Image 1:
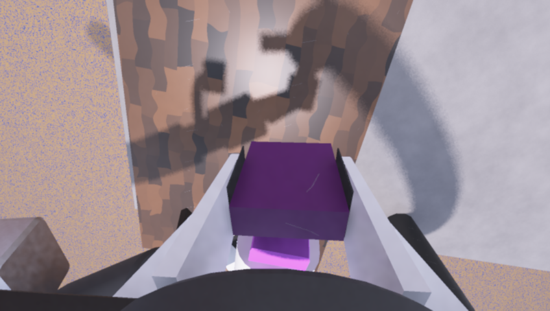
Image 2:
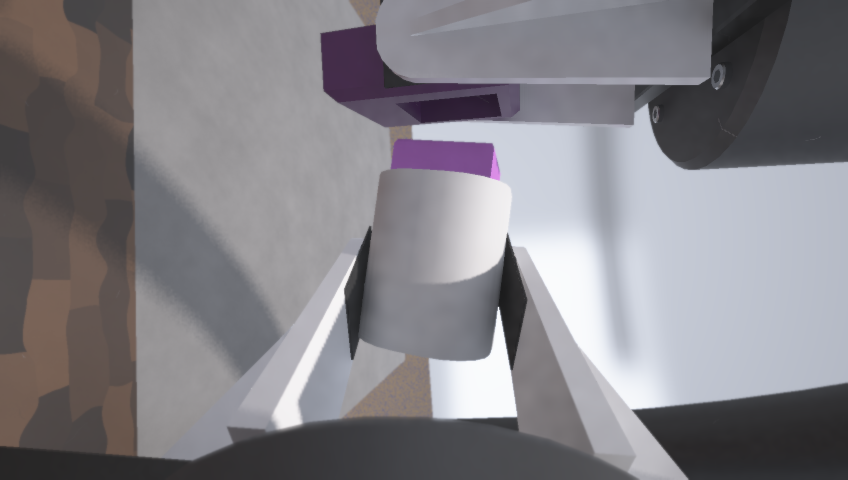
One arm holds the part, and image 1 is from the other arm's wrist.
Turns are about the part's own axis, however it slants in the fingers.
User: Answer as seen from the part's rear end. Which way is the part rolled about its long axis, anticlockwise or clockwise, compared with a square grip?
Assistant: Anticlockwise
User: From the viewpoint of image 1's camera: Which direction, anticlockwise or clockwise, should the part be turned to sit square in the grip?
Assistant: Anticlockwise
